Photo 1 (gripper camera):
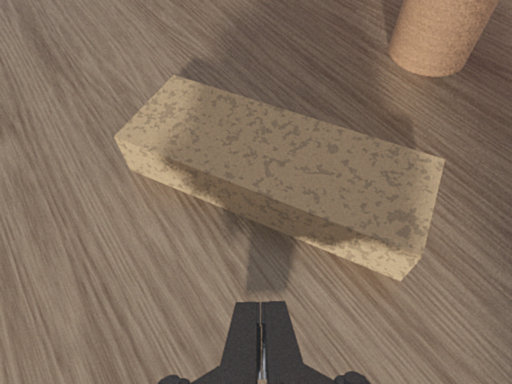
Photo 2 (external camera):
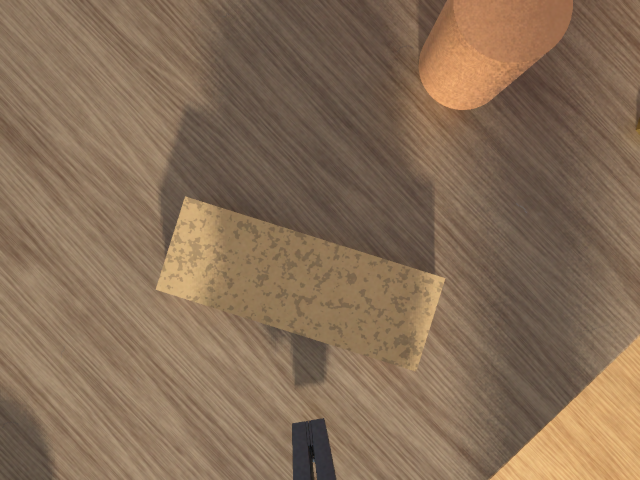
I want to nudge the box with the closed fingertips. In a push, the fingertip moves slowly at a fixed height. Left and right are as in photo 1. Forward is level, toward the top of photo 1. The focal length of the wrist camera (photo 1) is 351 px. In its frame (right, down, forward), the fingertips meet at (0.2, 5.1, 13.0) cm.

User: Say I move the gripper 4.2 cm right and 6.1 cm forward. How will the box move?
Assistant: It slides, and turns counterclockwise by about 20° (seen from above).

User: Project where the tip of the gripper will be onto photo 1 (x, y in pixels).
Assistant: (348, 191)

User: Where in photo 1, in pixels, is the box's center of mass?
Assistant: (272, 165)

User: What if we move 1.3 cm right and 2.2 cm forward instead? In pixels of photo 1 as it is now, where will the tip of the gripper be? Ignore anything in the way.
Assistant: (292, 270)

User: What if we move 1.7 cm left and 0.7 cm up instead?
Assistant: (214, 323)

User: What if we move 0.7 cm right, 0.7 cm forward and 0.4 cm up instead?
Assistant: (280, 305)

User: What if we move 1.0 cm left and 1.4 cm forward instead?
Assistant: (236, 292)

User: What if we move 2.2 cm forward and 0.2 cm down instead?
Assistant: (260, 274)

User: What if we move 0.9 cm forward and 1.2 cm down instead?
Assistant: (261, 312)

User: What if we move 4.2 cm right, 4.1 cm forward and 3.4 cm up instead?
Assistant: (376, 182)
